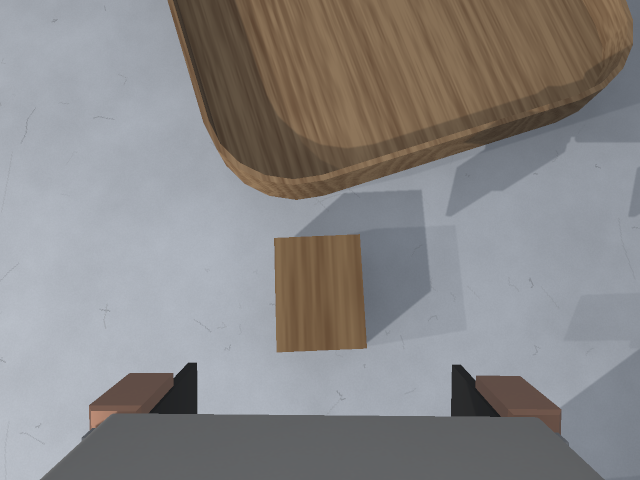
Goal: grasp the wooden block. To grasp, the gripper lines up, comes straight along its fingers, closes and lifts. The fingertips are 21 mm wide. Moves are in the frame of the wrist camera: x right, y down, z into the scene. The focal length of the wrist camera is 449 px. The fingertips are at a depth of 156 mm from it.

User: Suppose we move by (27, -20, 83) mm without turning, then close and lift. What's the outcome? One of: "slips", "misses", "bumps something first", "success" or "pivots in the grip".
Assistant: bumps something first
